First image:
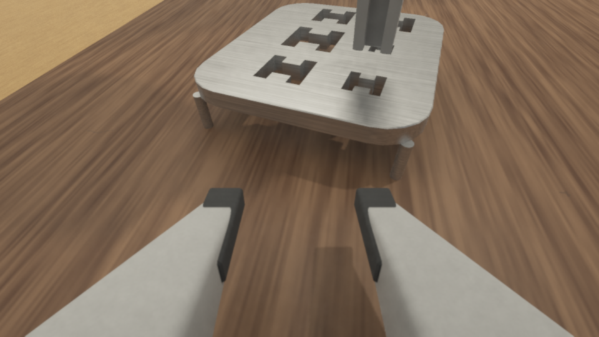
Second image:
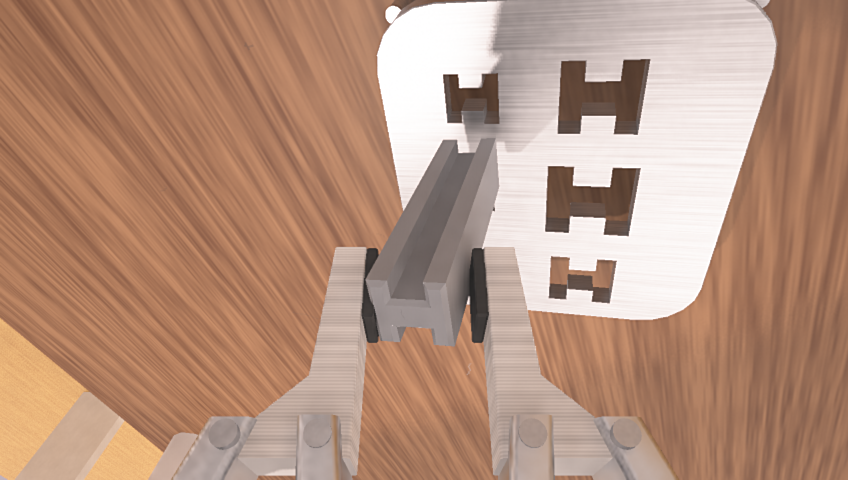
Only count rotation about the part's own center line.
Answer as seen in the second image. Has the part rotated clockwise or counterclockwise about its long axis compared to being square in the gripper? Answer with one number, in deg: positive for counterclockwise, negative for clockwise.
8

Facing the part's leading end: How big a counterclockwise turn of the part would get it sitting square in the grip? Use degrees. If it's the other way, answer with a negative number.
8
